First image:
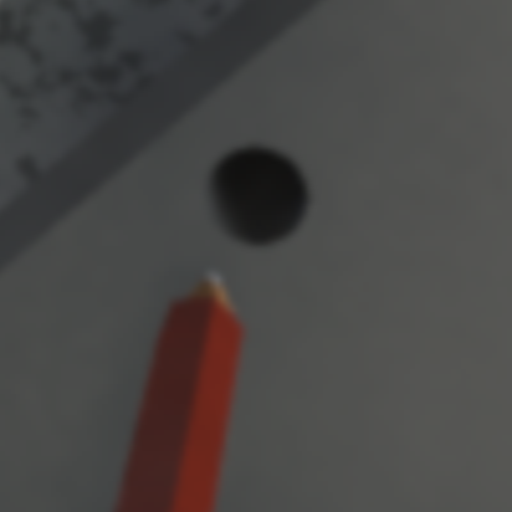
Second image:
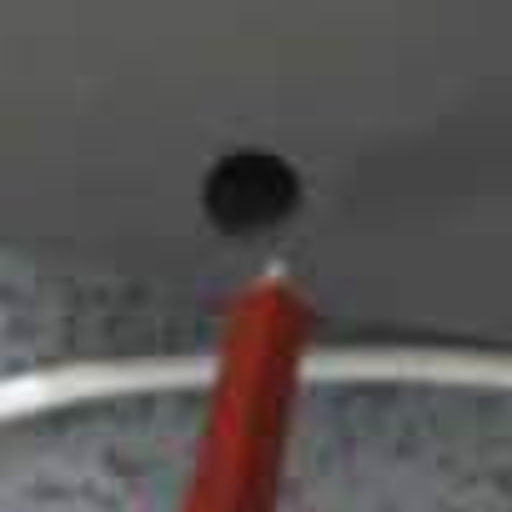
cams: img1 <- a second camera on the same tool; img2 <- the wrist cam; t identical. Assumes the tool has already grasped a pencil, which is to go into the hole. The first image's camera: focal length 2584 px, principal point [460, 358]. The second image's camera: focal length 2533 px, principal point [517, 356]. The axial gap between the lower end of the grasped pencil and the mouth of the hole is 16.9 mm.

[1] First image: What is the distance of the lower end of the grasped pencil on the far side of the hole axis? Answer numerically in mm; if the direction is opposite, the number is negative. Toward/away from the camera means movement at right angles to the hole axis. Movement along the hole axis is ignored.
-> 3.0
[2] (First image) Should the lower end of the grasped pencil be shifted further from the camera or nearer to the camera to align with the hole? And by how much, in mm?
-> Nearer, 3.0 mm
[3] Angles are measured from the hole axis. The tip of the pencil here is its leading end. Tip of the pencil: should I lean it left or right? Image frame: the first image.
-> Right.
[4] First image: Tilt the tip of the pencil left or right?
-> Right
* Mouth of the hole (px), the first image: [256, 196]
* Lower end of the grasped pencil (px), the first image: [212, 277]
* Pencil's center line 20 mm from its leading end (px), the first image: [195, 358]
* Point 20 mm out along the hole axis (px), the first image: [237, 265]
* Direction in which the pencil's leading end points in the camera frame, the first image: [-0.02, -0.38, 0.93]
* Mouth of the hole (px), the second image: [252, 197]
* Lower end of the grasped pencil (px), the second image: [278, 266]
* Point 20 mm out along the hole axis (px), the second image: [239, 271]
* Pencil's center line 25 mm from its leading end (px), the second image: [258, 366]
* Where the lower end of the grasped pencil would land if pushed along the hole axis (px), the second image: [287, 204]
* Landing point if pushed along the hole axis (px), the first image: [230, 218]
